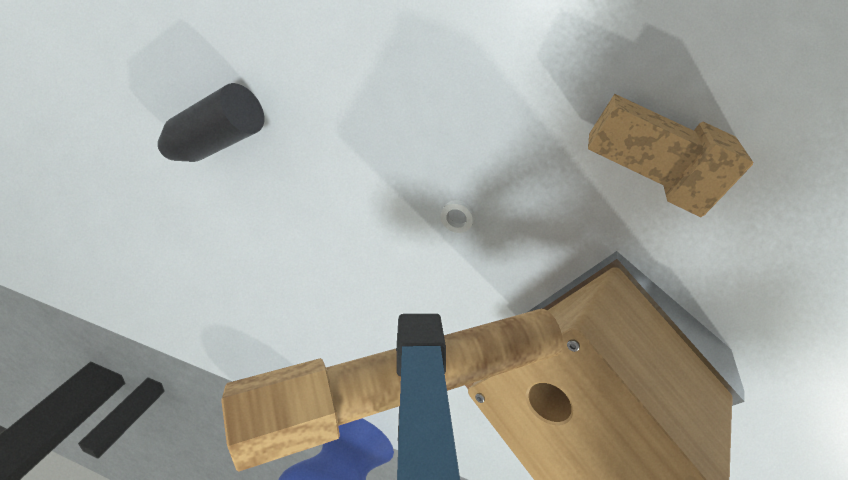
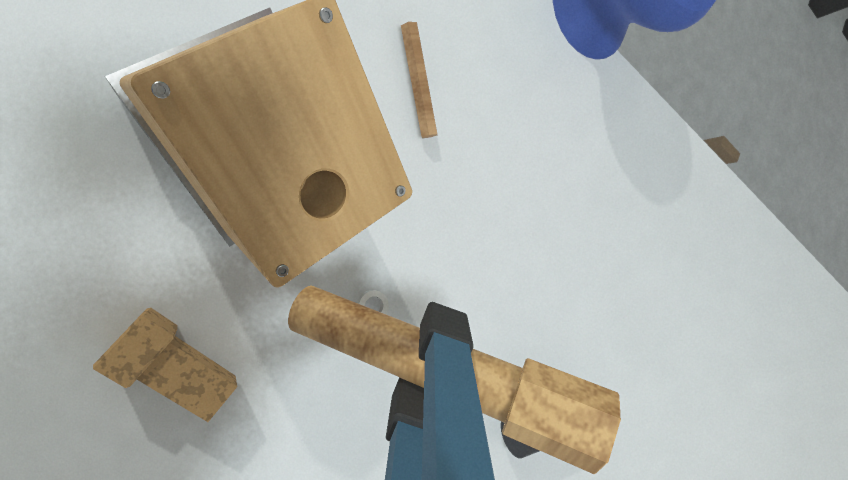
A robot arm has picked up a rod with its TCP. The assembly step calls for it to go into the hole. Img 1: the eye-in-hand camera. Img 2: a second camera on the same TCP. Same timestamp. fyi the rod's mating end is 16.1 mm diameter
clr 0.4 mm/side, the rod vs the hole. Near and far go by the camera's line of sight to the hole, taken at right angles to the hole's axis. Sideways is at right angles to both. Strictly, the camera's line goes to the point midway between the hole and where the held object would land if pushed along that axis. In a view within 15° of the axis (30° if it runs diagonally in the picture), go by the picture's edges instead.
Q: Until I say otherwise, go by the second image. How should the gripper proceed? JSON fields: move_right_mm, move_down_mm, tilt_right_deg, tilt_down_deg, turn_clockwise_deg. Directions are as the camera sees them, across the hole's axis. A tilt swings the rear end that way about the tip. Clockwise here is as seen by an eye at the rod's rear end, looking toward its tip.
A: {"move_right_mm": 15.4, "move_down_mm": -34.2, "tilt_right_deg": -32, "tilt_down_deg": -11, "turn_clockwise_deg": 0}
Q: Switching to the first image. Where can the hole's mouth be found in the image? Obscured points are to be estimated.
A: (548, 403)
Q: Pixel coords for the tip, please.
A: (547, 332)
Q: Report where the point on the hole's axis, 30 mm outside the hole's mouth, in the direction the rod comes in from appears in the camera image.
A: (517, 455)
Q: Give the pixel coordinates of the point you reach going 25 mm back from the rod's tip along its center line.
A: (481, 351)
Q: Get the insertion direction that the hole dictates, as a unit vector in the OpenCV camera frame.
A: [0.57, -0.29, 0.77]
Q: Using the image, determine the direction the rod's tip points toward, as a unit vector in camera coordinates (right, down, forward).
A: [0.93, -0.18, 0.33]
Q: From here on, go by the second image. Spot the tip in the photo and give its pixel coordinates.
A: (303, 308)
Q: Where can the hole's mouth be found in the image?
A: (324, 195)
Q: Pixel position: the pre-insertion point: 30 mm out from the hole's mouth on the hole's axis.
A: (366, 215)
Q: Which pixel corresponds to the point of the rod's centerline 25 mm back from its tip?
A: (369, 335)
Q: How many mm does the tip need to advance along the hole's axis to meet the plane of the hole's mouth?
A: 11 mm
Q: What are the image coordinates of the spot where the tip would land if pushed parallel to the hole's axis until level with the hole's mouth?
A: (291, 295)
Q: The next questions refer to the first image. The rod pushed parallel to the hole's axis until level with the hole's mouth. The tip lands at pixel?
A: (558, 318)
